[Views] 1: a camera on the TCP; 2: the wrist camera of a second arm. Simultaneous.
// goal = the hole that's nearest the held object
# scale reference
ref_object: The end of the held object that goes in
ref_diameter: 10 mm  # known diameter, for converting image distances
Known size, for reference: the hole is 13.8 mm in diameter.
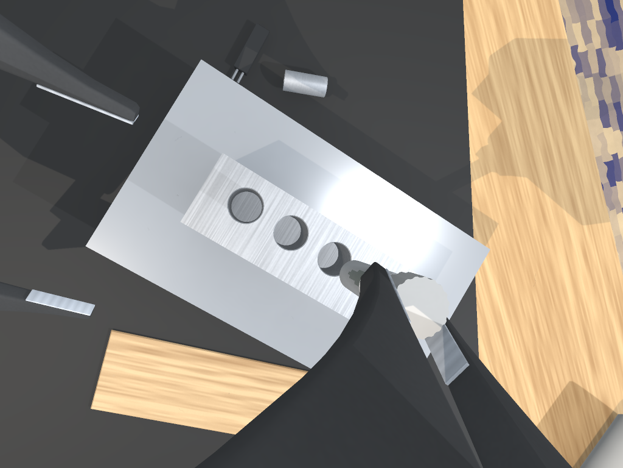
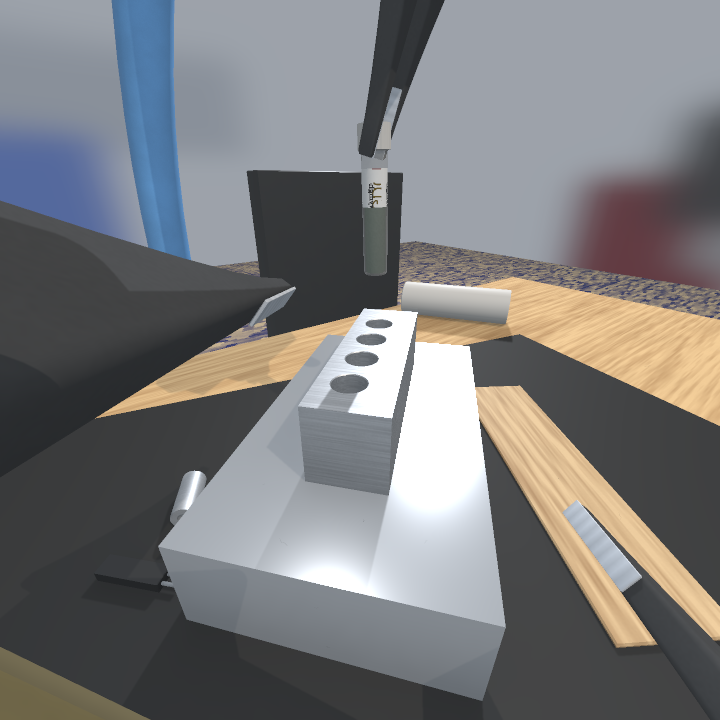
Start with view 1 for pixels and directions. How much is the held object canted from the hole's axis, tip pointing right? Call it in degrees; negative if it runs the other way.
1
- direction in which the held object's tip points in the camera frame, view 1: [-0.13, -0.02, 0.99]
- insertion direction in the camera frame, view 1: [-0.15, -0.06, 0.99]
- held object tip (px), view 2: (375, 273)
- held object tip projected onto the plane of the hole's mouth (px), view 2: (374, 338)
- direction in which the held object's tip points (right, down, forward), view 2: [0.03, 0.88, 0.47]
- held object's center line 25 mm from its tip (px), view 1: (375, 285)
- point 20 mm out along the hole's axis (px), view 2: (371, 297)
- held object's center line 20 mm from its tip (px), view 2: (375, 224)
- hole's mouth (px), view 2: (371, 339)

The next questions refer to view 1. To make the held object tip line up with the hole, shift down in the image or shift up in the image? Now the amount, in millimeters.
1.7 mm up
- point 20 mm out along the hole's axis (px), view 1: (346, 265)

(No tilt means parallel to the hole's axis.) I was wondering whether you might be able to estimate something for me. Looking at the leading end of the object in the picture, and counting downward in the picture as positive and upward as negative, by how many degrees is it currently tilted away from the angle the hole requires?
+2°
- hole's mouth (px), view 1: (334, 259)
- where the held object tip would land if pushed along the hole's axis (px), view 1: (334, 263)
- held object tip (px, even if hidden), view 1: (353, 274)

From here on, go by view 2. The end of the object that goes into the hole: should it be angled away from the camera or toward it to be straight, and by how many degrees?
Toward the camera, 2°
